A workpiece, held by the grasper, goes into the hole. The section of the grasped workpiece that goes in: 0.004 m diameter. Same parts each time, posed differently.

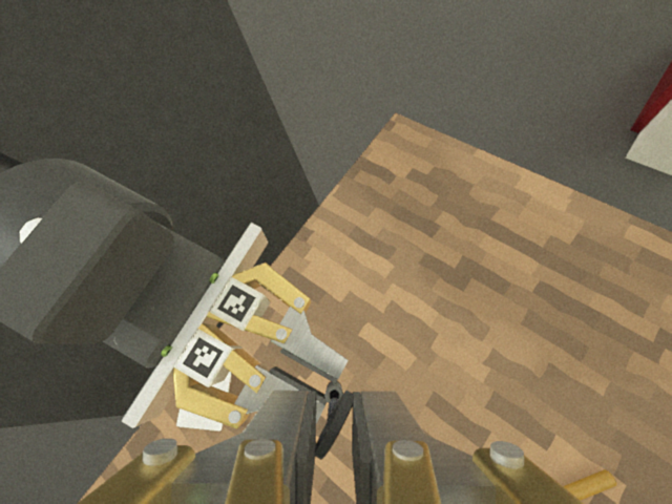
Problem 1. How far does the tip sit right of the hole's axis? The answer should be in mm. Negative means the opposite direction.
0.0

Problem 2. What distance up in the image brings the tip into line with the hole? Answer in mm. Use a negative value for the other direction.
-0.1
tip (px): (334,404)
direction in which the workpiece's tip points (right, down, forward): [0.00, 0.29, 0.96]

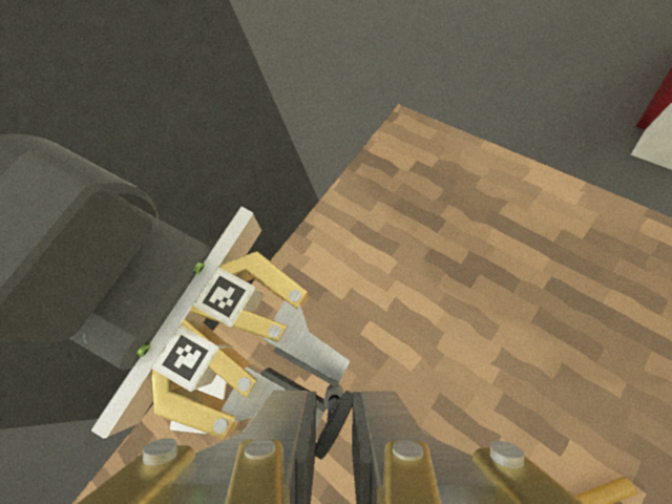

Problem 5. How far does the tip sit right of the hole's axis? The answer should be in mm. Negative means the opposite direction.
0.0

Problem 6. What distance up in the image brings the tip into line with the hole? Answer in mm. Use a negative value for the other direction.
0.0
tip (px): (334,404)
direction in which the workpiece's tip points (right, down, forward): [0.00, 0.29, 0.96]

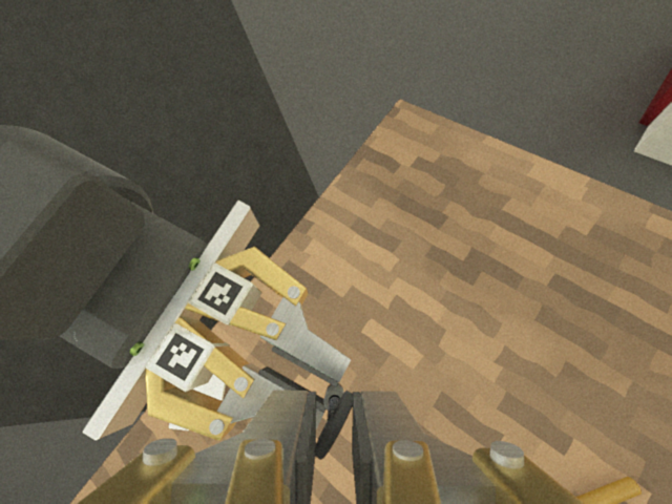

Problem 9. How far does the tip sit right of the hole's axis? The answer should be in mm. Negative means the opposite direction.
0.0

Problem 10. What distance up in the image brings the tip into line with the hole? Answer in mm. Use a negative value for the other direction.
0.0
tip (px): (334,403)
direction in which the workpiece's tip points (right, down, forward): [0.00, 0.28, 0.96]

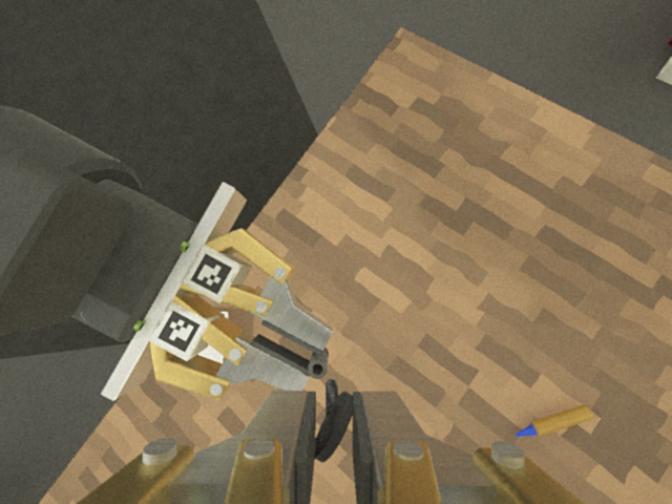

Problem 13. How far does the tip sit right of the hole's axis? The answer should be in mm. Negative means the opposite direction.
5.5

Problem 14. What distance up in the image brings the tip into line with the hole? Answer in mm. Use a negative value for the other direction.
0.0
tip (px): (331,384)
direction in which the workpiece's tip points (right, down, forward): [-0.03, 0.08, 1.00]
